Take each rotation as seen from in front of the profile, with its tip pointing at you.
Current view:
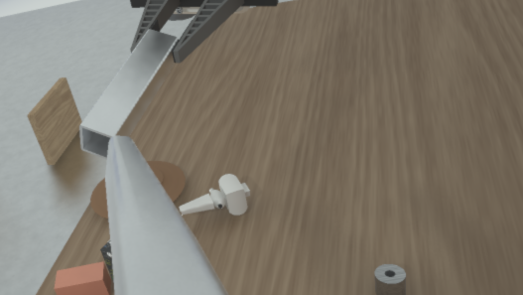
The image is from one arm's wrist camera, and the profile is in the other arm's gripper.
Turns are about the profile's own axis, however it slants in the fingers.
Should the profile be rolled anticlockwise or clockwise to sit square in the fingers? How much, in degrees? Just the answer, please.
17° anticlockwise
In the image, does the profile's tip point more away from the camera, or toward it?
Toward
